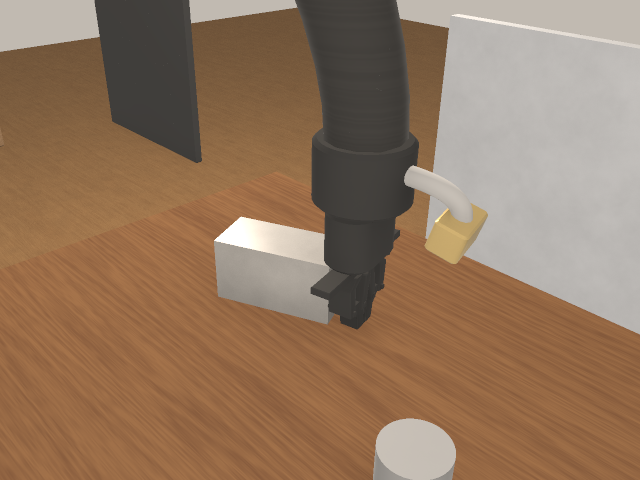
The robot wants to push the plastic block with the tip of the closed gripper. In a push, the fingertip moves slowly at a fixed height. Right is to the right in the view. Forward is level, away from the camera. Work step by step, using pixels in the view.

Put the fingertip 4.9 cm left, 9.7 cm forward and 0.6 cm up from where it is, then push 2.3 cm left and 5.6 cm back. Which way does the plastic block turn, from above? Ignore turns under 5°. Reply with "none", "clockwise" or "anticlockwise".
Center of mass: (282, 268)
Path: (297, 250) to (267, 283)
Looking along the push, its line passes 1.3 cm right of the center of mass.
Pushing on the right turns it counterclockwise.
Answer: anticlockwise
